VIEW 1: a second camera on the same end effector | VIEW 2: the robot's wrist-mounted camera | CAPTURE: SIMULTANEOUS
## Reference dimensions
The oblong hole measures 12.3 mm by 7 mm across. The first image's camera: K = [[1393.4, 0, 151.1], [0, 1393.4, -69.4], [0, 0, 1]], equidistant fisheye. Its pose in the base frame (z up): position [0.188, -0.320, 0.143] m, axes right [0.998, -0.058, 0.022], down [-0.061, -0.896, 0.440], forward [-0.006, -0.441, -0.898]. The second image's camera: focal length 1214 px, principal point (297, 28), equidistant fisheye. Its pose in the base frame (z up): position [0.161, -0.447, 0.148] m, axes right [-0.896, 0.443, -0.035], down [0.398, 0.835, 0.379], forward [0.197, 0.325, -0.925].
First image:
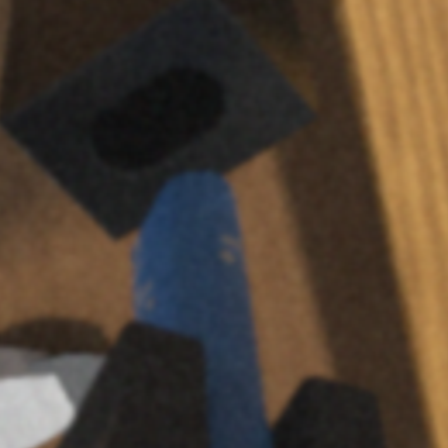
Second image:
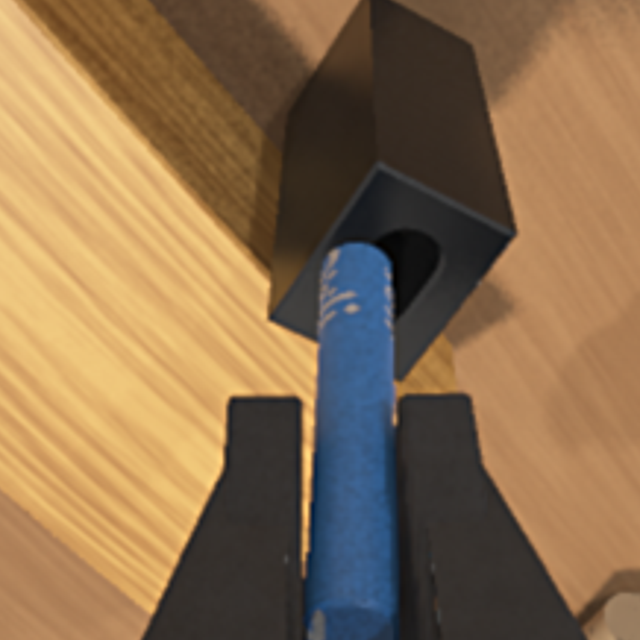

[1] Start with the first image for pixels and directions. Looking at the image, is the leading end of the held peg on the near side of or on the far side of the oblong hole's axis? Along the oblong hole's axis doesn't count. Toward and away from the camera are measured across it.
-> Far side
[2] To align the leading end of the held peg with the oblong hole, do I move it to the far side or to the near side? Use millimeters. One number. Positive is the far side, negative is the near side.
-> -4.8
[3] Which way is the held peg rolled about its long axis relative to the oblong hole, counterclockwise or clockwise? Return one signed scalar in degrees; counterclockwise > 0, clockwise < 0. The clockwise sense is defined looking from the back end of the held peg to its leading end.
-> +30
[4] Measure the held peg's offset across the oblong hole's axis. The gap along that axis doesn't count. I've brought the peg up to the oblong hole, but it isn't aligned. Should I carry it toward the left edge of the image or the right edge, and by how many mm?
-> The left edge, 1.6 mm
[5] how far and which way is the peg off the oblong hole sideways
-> 1.6 mm right
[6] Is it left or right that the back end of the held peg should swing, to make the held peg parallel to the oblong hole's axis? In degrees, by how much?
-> Left, 1 deg
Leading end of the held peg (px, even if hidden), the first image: (183, 225)
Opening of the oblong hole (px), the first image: (157, 123)
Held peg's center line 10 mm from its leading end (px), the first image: (190, 308)
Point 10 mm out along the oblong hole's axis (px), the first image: (161, 196)
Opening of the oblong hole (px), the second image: (390, 281)
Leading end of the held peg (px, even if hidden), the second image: (355, 293)
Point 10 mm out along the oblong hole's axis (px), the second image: (393, 342)
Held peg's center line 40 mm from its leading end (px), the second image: (349, 635)
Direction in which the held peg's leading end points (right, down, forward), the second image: [0.05, -0.38, 0.92]
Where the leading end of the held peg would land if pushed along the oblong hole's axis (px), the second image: (355, 250)
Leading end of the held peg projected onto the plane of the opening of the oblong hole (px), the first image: (179, 170)
